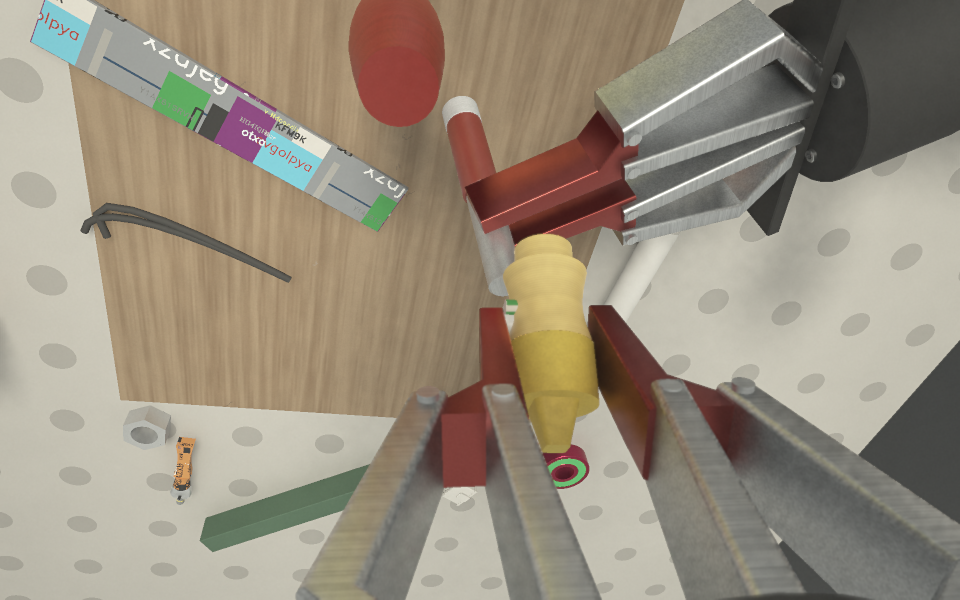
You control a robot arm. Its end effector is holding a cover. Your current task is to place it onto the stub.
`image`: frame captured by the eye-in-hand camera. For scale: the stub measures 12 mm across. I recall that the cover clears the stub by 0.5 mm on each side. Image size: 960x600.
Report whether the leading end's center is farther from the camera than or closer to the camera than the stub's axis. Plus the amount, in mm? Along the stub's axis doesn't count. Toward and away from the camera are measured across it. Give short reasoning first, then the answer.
Leading end at (542, 249), stub at (507, 286)
Gap along the axis ≈ 1.8 mm
Pushed straight on, it lands at (541, 245)
Its miss has a component of 30.5 px closer to the camera
Scale that way ≈ 1.82 px/mm
Offset = 30.5 / 1.82 = 16.8 mm
So: Closer, 16.8 mm

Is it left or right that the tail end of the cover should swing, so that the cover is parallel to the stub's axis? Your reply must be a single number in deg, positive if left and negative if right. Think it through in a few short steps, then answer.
Leading end at (542, 249)
50 mm back along its center line: (553, 409)
If it were straight, that would be at (590, 399)
The difference has a component of 38.5 px left
At about 3.86 px/mm, that's 38.5 / 3.86 = 10.0 mm
Its tail end leans asin(10.0 / 50) = 12° that way, so its leading end points right
So: -12

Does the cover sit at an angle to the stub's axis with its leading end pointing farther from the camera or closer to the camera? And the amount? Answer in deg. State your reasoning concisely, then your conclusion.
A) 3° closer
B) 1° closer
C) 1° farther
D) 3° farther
If it were straight, the cover would be seen about 54° from end-on
It's seen about 57° from end-on
Its tail end leans 57 - 54 = 3° farther from the camera, so its leading end points closer to the camera
So: A

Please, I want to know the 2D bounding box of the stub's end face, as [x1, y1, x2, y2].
[491, 277, 522, 296]

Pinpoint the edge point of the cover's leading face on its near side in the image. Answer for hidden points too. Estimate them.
(538, 233)
